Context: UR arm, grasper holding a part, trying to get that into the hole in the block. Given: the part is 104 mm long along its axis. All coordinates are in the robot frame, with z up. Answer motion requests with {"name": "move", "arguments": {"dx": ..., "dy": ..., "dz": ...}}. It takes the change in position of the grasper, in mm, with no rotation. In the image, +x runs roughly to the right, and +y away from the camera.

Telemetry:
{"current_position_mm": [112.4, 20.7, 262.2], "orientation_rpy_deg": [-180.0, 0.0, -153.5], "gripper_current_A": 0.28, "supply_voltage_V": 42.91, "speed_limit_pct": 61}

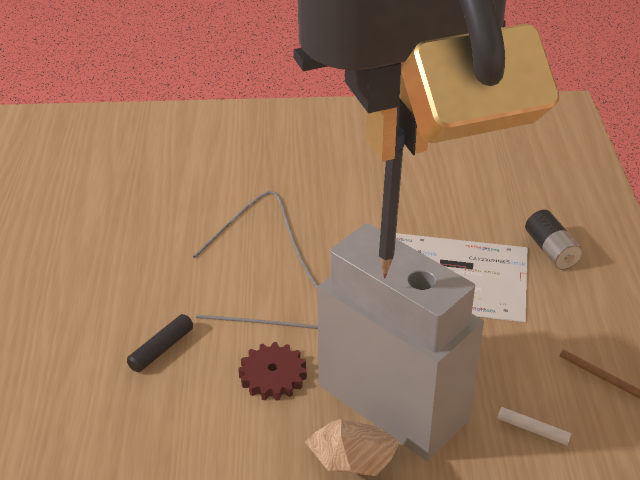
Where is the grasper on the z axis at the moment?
262.2 mm
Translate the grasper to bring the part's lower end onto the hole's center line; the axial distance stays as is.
{"name": "move", "arguments": {"dx": 23.0, "dy": 10.5, "dz": 0.0}}
